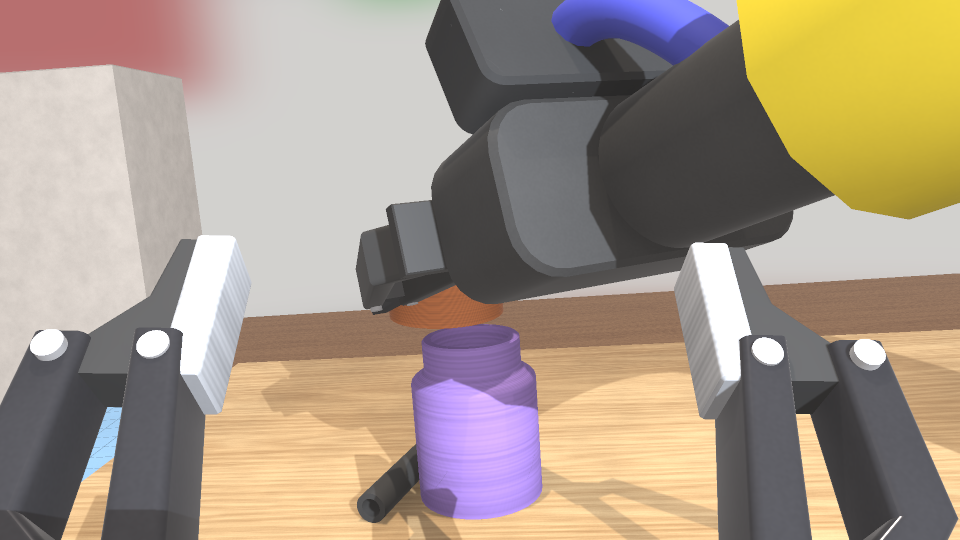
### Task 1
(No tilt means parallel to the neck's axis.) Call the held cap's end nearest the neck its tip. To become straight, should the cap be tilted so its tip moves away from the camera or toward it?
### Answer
It should be tilted so its tip moves toward the camera.

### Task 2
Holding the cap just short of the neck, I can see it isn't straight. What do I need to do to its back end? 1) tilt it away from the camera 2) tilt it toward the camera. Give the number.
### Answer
1

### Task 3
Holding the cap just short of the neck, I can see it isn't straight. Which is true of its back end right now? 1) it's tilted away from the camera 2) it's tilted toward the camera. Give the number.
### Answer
2

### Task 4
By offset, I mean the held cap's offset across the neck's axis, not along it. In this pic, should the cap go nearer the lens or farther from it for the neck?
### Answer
Farther

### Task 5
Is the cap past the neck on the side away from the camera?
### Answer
No

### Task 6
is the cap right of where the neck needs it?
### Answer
no
